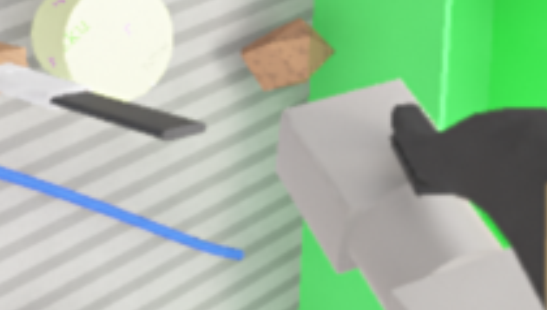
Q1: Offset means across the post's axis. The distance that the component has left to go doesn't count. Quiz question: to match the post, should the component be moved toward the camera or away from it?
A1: Toward it
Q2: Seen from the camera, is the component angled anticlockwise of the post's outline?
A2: Yes
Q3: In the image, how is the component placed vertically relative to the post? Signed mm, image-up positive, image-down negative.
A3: +7.7 mm
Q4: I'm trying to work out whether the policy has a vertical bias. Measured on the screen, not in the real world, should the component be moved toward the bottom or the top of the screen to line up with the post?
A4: Bottom
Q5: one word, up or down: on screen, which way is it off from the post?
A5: up
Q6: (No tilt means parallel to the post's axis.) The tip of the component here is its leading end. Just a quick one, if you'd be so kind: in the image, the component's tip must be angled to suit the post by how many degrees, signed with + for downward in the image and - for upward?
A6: +32°
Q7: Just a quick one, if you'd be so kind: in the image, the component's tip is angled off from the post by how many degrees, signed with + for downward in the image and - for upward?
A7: -32°
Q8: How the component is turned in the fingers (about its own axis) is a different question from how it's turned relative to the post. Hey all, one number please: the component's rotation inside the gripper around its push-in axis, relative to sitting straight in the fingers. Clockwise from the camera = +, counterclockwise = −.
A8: -10°
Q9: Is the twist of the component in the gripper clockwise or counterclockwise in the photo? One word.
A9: counterclockwise
